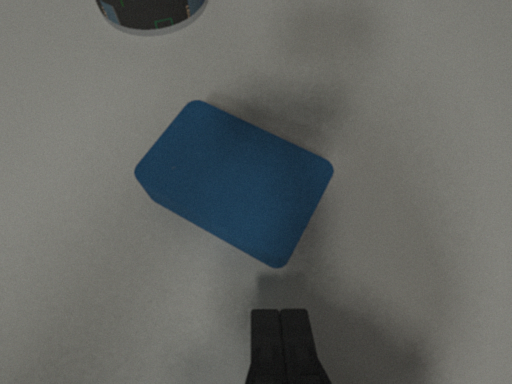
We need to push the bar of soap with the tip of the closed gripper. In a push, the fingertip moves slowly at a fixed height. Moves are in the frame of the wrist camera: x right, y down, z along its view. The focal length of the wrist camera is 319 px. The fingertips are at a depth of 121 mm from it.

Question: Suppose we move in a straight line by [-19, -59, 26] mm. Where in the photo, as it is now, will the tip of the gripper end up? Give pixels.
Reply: [234, 177]

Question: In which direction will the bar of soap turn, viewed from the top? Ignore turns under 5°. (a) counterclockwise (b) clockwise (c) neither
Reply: a
